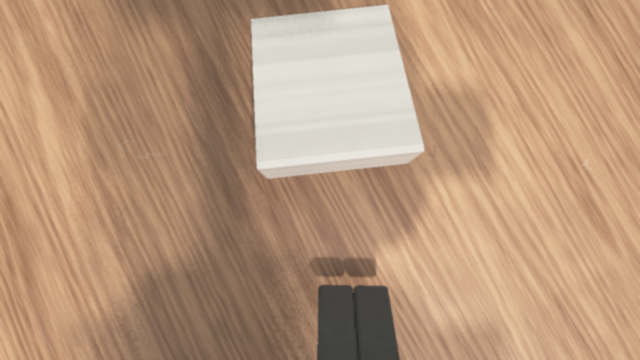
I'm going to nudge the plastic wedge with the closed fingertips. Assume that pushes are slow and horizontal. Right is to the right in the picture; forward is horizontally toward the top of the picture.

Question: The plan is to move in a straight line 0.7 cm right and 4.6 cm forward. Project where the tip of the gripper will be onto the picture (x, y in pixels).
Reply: (374, 146)

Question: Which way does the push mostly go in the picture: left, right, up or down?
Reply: up

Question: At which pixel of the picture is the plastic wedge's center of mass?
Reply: (331, 105)

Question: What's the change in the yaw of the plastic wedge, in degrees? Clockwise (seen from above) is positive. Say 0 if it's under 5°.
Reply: -6

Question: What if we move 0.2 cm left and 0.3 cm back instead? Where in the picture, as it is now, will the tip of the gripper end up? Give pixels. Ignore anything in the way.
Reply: (346, 307)

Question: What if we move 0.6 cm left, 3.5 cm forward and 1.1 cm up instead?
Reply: (333, 175)

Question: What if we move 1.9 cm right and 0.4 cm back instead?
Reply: (415, 308)

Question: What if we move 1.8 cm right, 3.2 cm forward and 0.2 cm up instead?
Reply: (410, 189)
